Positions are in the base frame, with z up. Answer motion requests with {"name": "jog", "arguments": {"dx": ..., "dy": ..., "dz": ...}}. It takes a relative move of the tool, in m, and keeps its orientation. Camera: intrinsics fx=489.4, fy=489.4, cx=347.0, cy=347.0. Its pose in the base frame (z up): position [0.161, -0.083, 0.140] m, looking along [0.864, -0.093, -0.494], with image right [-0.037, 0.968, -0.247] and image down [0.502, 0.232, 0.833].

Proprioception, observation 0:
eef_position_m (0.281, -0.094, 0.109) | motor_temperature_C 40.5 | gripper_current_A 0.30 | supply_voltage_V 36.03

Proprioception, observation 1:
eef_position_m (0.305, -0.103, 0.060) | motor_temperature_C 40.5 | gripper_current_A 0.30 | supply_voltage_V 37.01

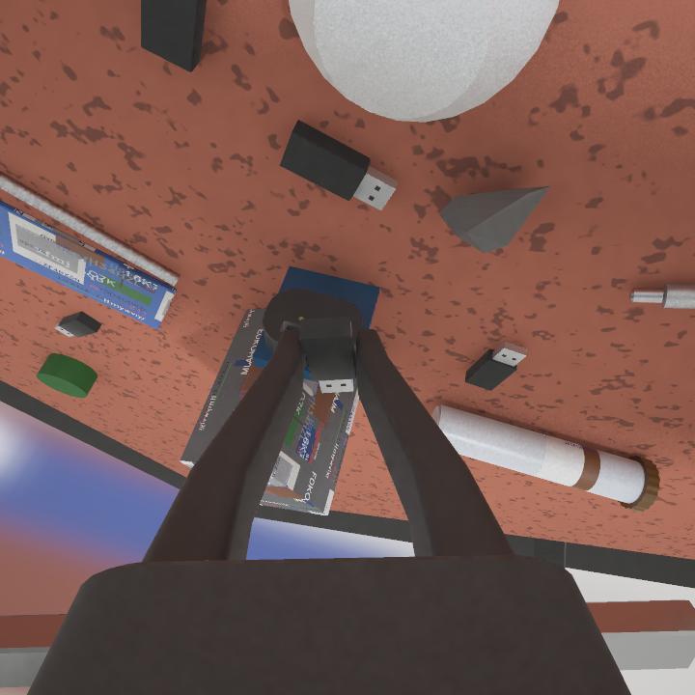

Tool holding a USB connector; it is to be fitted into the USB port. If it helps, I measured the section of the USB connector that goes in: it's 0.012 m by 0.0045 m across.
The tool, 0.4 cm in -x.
{"name": "jog", "arguments": {"dx": -0.004, "dy": 0.000, "dz": 0.000}}

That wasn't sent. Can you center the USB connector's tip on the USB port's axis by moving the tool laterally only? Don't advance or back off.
{"name": "jog", "arguments": {"dx": 0.000, "dy": -0.022, "dz": -0.021}}

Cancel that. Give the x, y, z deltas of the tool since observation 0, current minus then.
(0.024, -0.009, -0.049)

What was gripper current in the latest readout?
0.30 A
